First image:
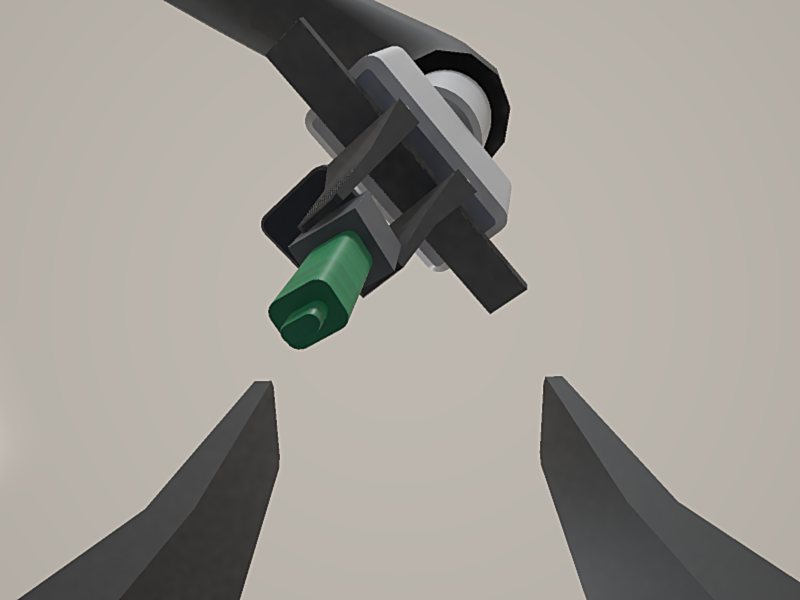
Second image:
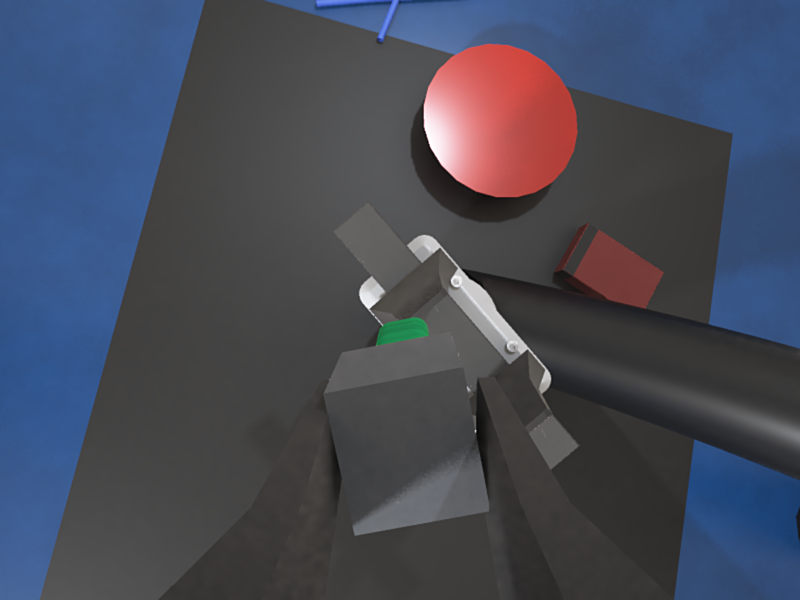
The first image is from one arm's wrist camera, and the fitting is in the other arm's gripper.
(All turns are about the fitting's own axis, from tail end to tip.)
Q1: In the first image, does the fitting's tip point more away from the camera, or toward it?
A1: Toward
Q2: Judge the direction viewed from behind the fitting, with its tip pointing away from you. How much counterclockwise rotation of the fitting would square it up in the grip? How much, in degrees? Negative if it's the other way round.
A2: -10
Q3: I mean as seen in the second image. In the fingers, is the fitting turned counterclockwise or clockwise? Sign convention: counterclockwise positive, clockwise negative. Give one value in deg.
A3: +10
